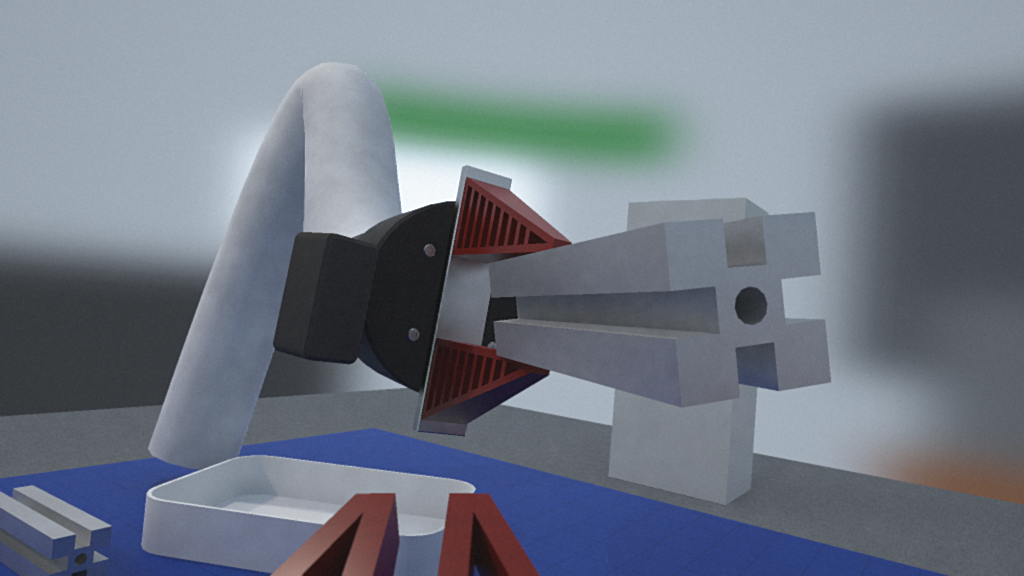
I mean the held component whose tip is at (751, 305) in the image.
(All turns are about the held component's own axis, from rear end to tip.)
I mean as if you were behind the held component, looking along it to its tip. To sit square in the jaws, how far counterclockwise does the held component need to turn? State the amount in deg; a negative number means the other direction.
16
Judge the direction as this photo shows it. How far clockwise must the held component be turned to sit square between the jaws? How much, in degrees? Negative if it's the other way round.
16
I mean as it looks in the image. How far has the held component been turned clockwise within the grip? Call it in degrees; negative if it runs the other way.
-16
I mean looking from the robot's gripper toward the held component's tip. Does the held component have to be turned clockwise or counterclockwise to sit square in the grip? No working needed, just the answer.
Counterclockwise
